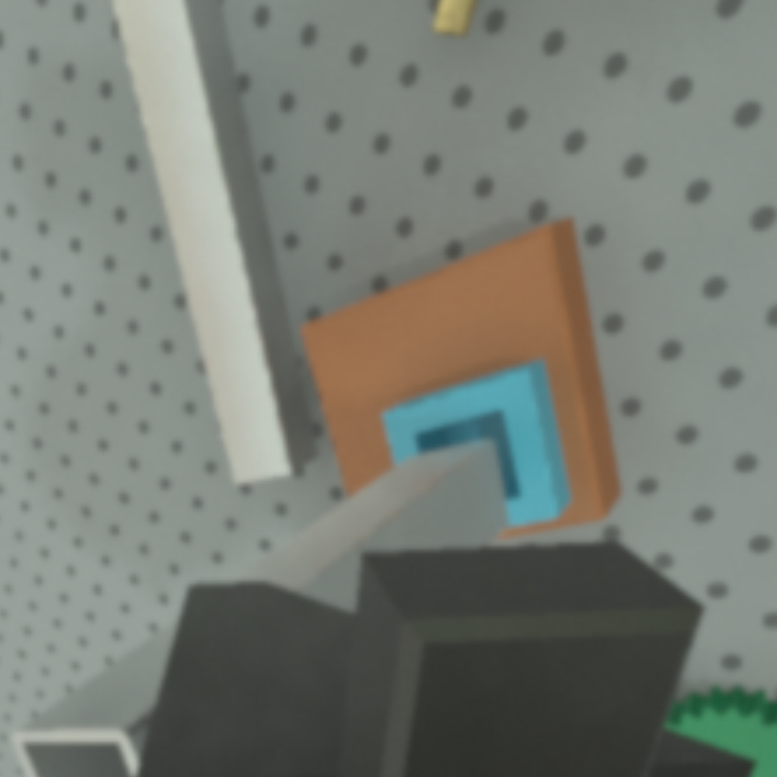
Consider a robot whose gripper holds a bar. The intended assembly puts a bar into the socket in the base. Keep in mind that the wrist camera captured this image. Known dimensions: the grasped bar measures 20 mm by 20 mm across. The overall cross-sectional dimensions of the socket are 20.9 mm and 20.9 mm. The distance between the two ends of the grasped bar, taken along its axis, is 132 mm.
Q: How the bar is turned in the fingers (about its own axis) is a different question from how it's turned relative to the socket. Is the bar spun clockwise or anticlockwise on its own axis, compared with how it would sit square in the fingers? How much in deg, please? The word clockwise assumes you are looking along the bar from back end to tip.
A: anticlockwise, 20°
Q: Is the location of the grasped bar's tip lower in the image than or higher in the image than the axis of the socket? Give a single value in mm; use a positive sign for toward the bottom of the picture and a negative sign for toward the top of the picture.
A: 1.0
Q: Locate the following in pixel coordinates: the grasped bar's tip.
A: (455, 492)
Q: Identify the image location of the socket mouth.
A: (466, 465)
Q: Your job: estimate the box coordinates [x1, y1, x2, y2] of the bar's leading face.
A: [403, 437, 510, 542]
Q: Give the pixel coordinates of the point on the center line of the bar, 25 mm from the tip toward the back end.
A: (414, 527)
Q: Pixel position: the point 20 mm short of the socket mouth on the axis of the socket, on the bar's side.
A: (438, 489)
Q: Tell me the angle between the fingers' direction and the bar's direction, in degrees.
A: 36°
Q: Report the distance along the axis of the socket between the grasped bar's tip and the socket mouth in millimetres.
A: 16.8 mm
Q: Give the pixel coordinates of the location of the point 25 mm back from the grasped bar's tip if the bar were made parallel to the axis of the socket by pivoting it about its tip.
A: (416, 527)
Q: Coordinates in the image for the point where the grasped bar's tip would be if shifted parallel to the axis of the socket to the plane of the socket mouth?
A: (479, 471)
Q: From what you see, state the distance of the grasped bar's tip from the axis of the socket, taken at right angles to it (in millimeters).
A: 3.3 mm
